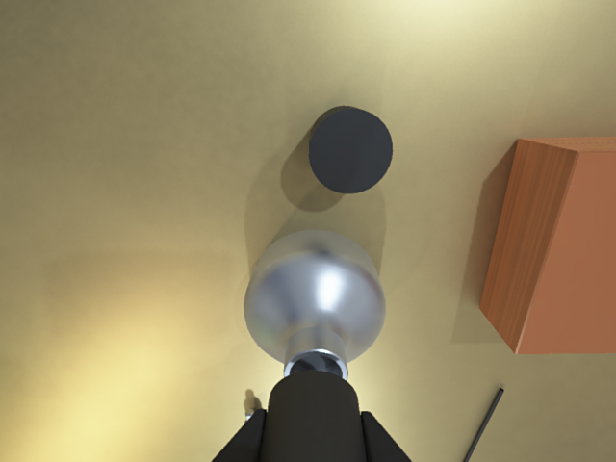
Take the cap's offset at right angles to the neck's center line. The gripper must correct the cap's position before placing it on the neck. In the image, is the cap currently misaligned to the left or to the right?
To the left

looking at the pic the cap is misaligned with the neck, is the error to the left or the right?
to the left
